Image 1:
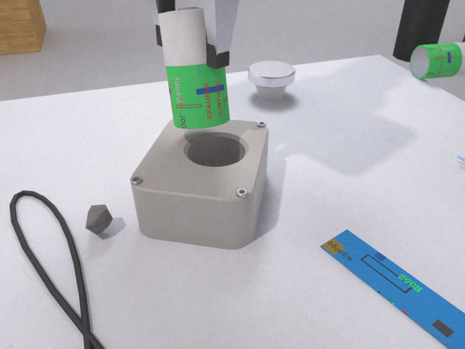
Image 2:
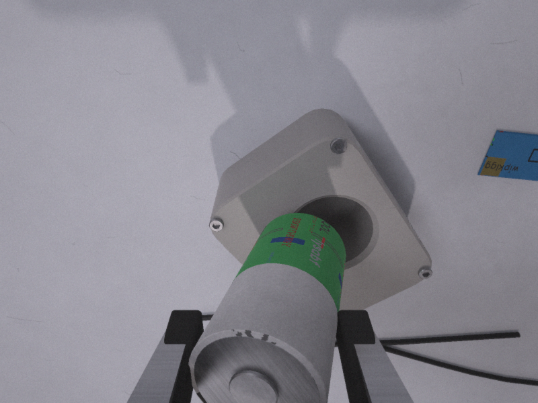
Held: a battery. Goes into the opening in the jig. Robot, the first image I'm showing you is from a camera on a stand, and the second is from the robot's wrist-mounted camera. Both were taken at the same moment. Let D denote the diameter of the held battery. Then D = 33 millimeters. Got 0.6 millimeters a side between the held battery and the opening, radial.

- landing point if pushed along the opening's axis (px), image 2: (298, 234)
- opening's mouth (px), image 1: (216, 148)
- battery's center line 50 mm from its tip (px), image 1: (191, 32)
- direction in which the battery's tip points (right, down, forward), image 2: [0.26, -0.38, 0.89]
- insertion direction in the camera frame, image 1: [0.01, 0.81, 0.58]
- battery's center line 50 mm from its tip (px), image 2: (266, 352)
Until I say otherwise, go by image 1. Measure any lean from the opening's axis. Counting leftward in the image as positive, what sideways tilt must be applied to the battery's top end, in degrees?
-4°
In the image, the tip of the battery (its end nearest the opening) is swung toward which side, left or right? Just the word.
right
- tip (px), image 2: (300, 252)
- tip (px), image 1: (202, 122)
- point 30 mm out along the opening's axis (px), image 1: (214, 101)
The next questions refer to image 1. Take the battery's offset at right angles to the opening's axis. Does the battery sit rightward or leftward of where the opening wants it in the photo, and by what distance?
Leftward, 7.6 mm
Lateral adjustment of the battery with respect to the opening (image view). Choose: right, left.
Right
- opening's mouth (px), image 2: (331, 236)
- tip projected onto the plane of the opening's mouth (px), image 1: (203, 139)
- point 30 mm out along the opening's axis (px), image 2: (344, 288)
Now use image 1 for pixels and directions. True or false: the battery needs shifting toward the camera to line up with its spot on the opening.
True
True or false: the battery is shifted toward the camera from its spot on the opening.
False
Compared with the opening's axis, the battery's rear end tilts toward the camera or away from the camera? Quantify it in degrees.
away, 16°
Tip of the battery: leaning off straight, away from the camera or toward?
Toward
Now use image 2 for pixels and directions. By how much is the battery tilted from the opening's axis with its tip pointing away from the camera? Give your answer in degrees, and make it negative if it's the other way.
10
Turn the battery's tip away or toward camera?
toward
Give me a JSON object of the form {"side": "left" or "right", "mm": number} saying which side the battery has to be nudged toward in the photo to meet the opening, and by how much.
{"side": "right", "mm": 12.7}
